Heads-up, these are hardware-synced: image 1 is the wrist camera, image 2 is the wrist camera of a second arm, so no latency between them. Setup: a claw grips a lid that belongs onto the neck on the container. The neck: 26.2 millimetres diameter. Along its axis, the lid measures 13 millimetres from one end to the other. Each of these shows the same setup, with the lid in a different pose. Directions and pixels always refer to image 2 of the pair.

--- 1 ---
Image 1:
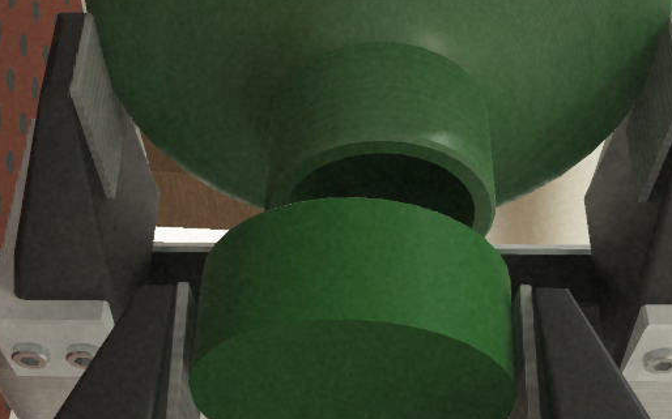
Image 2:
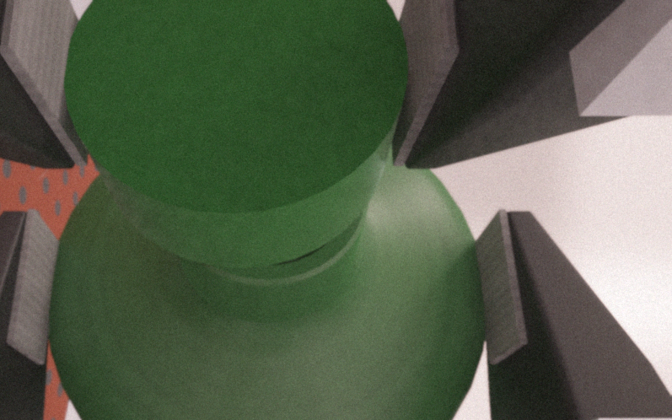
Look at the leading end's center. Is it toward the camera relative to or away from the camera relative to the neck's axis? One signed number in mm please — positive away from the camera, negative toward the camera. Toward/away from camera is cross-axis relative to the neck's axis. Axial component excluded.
1.0

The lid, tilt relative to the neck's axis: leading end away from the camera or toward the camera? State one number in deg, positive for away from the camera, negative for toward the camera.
3

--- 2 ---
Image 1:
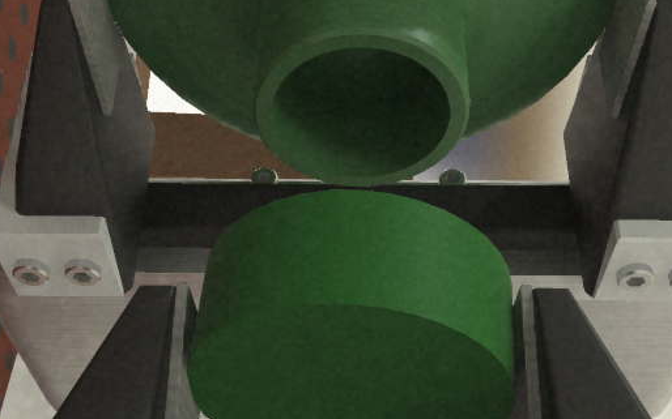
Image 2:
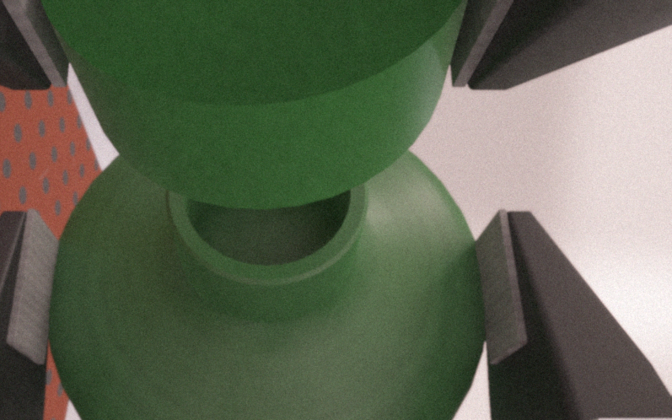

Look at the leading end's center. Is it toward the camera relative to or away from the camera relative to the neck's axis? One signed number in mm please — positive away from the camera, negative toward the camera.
-0.8

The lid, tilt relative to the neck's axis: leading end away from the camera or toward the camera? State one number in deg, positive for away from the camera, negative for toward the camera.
0

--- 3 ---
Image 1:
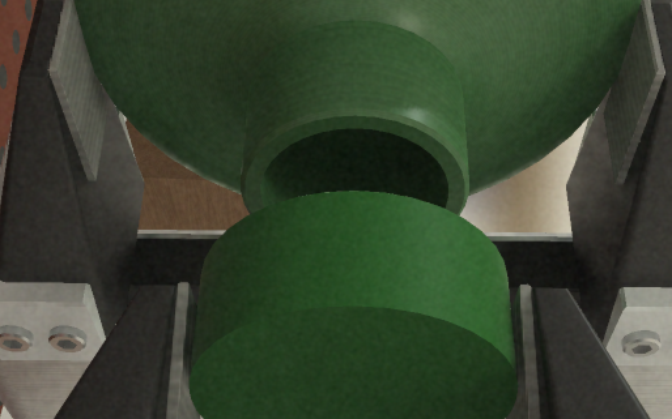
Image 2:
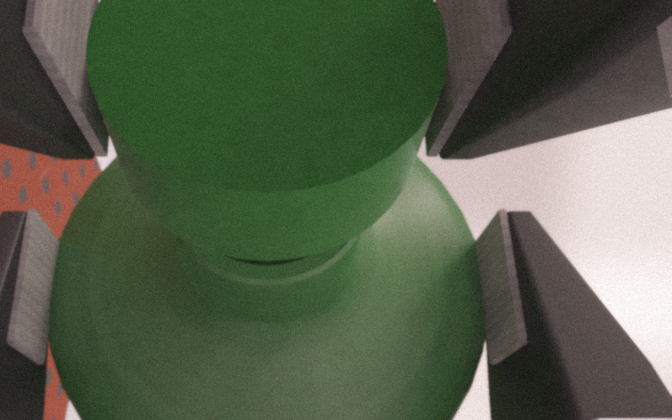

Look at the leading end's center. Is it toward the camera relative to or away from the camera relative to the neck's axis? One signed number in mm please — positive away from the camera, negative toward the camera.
0.0

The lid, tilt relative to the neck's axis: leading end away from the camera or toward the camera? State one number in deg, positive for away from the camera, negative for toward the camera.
0

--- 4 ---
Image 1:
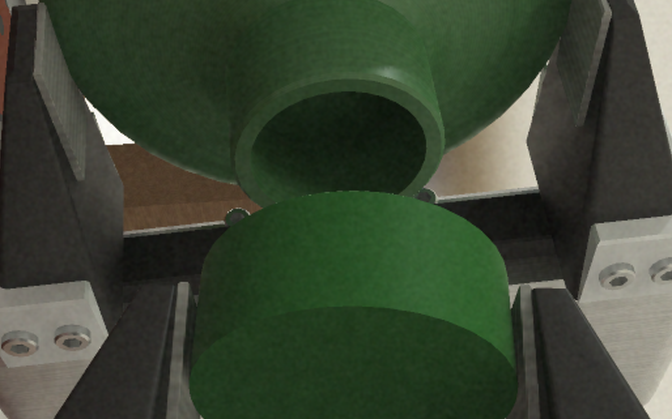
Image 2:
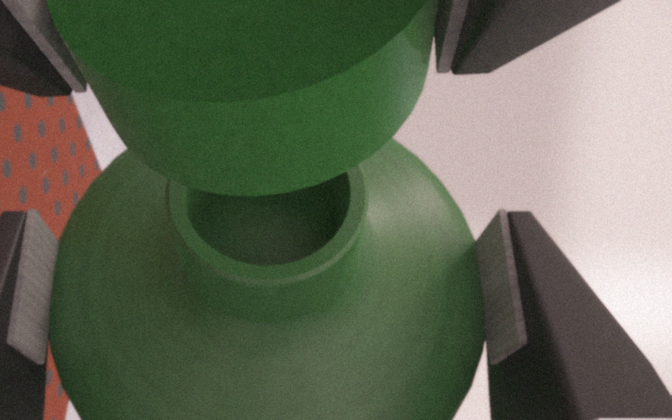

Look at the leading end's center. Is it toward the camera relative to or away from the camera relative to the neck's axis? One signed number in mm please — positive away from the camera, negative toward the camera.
2.5

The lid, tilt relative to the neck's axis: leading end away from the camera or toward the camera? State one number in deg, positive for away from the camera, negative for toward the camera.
0

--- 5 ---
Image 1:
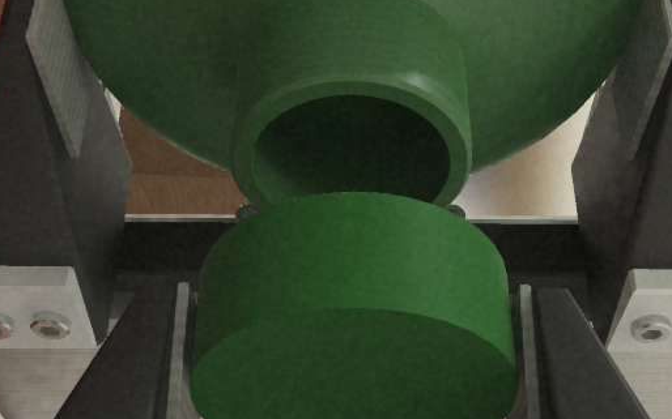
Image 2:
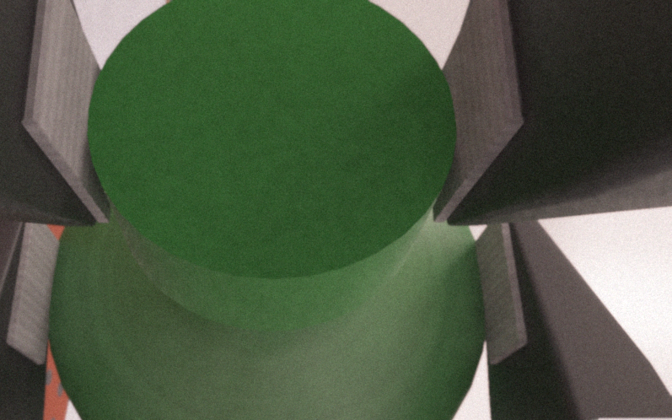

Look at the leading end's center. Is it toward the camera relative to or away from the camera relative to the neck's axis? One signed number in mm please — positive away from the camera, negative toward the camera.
-6.6

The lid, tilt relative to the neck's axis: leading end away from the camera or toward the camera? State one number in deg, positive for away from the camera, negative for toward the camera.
0

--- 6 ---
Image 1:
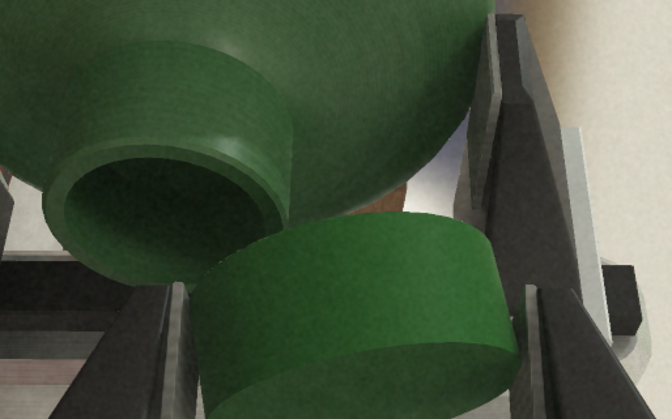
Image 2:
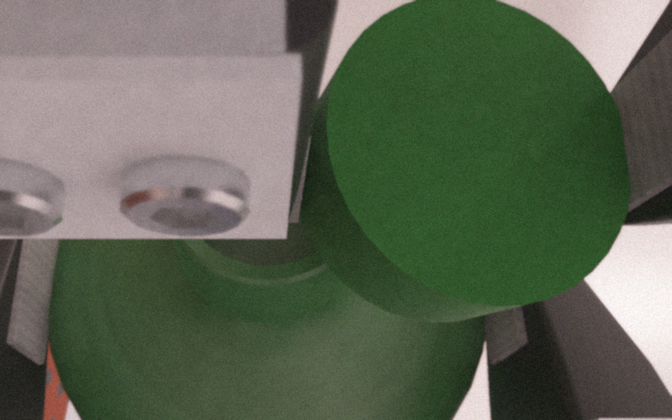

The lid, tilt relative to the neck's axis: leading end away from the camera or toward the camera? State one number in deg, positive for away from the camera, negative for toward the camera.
10
